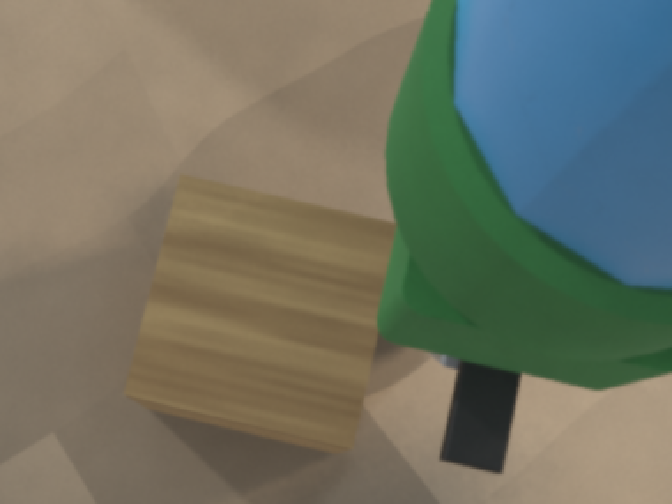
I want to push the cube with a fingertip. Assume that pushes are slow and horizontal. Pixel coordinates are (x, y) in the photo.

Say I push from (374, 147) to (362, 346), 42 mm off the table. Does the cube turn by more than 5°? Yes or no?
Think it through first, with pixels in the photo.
In the photo, it goes mostly down.
The center of mass is at (263, 324). Projected to the push's height, it's at (264, 315).
The push's line passes right of the center of mass.
Pushing down, right of the center of mass, turns it clockwise.
Answer: Yes
